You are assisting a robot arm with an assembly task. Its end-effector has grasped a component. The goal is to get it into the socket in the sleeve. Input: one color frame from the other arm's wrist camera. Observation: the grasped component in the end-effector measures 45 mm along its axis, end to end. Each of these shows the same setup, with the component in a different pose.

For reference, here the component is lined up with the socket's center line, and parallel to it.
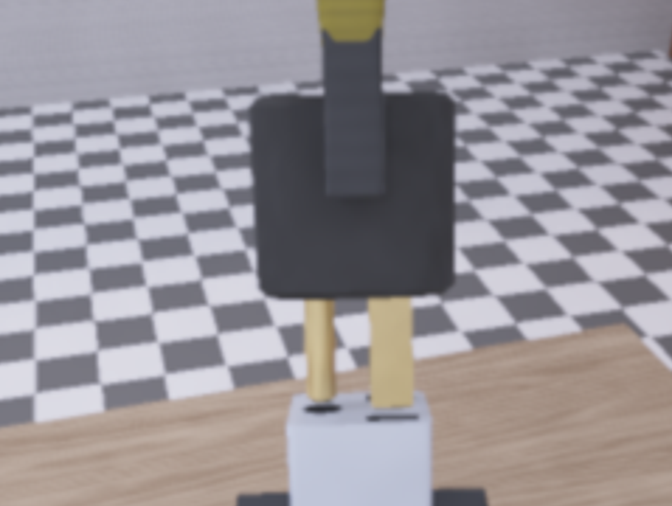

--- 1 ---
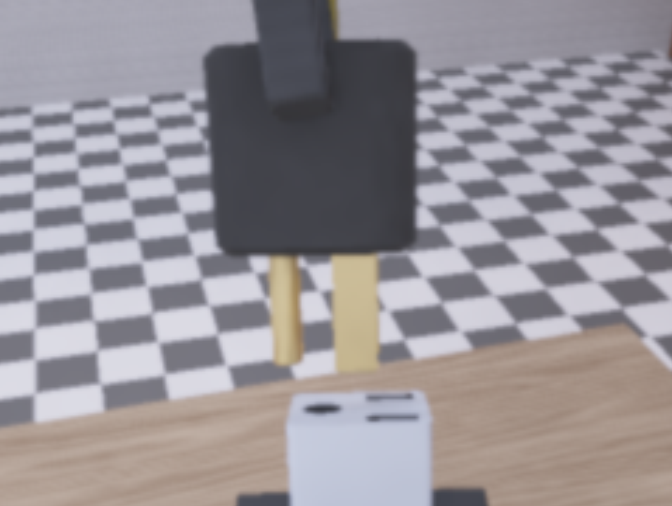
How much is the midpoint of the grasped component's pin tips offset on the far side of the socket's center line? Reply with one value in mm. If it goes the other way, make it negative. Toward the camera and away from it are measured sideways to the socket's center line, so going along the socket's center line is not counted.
-2
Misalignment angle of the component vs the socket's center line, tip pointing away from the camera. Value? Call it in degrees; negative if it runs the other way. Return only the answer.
0
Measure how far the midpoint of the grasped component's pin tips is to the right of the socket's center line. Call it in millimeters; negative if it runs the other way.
-5
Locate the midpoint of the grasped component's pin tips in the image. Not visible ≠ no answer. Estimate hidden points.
(325,362)

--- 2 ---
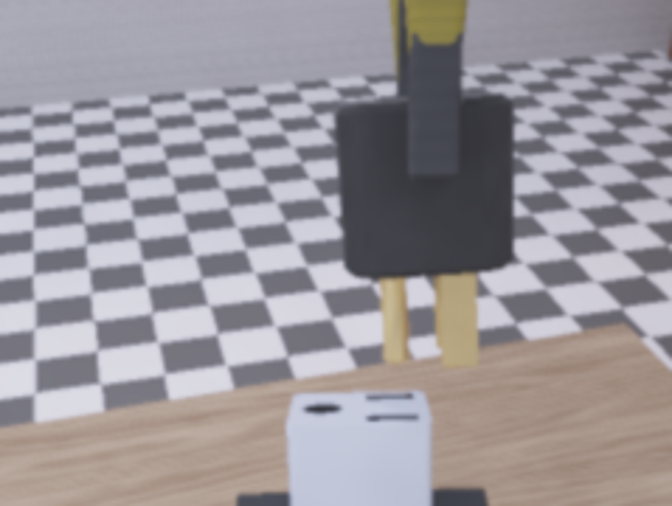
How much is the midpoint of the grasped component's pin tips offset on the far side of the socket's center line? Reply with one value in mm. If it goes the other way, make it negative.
25
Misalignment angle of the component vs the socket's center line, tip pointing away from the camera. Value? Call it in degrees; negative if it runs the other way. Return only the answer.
4
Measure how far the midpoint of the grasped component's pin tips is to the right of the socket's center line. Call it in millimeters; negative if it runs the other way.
12
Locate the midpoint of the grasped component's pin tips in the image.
(428,358)

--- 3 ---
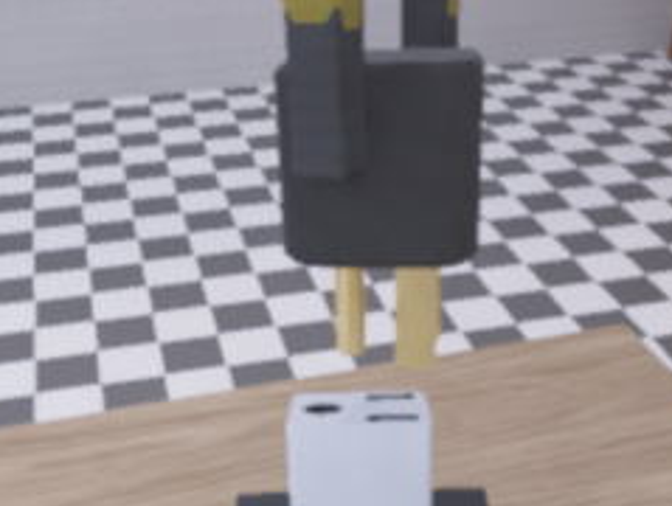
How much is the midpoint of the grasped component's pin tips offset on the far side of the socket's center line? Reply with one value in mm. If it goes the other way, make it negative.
6
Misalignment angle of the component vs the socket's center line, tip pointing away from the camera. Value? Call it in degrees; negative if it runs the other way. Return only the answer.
8
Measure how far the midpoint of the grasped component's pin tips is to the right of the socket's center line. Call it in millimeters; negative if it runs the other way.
5
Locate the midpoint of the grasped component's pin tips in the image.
(387,352)

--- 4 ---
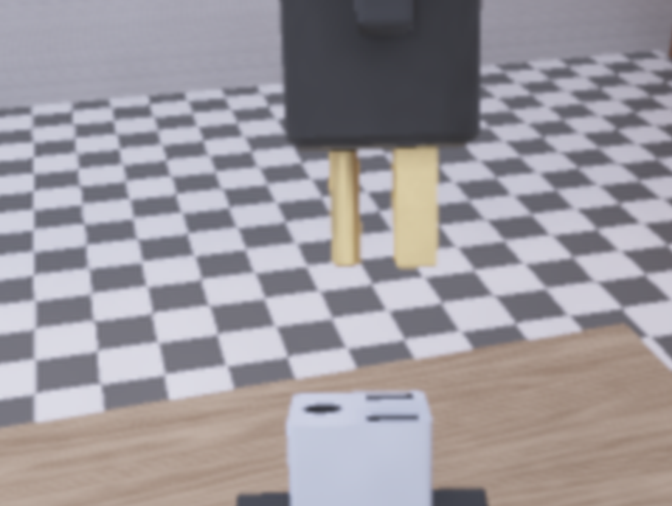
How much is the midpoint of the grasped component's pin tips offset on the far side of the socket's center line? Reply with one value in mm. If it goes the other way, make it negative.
8
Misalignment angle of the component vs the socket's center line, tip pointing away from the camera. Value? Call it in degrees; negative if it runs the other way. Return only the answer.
-2
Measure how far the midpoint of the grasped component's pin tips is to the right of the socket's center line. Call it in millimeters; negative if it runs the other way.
4
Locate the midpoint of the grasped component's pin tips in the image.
(383,264)

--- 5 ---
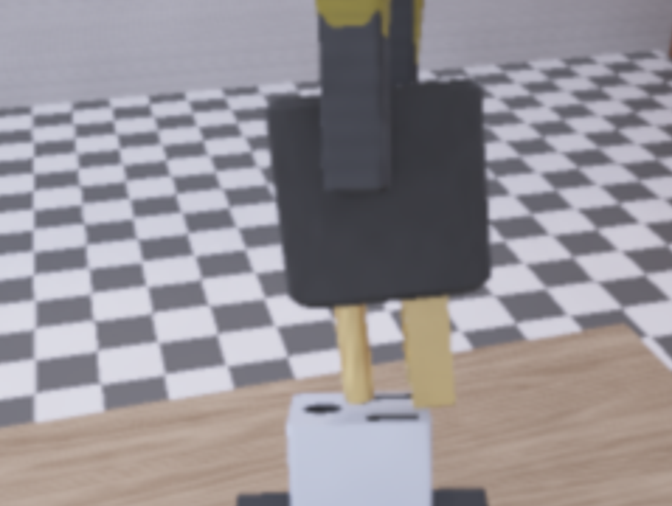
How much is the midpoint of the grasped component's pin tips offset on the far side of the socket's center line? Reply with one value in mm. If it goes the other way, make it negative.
-4
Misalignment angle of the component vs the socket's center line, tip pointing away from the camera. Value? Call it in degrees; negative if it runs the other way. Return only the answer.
3
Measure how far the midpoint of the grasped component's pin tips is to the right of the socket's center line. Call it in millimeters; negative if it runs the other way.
6
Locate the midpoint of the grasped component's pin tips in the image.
(397,397)

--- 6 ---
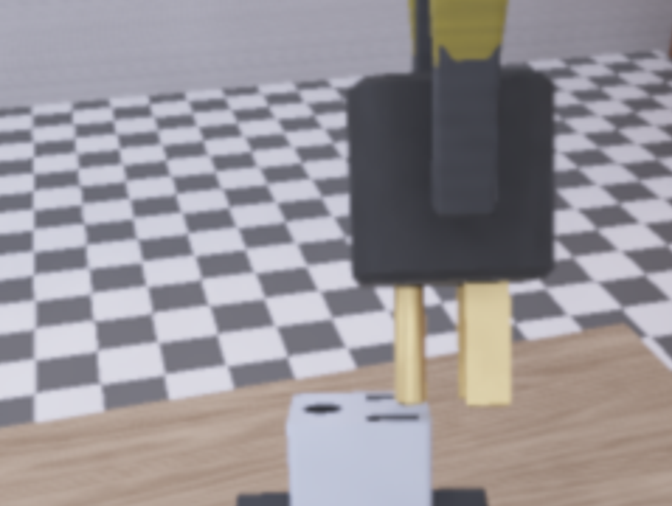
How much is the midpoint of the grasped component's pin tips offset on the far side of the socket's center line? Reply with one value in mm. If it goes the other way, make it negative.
-6
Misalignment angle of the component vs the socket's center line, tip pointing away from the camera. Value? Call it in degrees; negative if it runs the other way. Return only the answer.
-10
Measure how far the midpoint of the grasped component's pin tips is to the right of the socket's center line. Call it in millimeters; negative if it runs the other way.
14
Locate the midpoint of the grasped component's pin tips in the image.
(449,403)

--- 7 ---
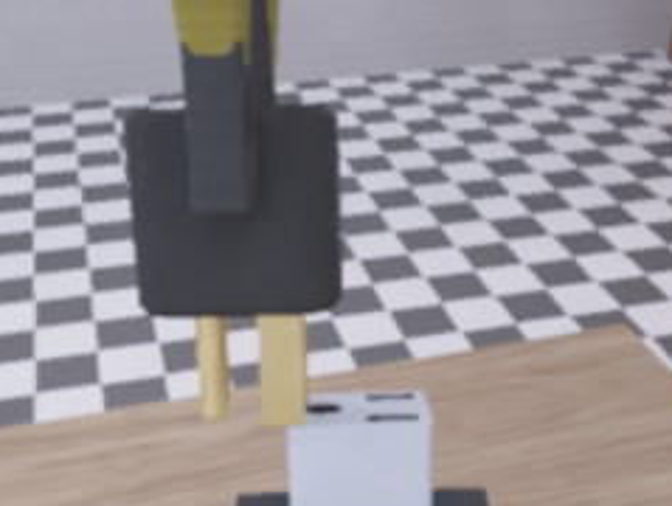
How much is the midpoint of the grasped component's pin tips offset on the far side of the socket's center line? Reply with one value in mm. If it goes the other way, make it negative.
-3
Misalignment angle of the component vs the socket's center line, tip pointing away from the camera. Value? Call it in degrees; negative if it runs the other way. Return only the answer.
0
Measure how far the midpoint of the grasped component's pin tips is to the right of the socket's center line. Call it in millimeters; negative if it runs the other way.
-17
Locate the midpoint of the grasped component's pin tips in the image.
(254,416)
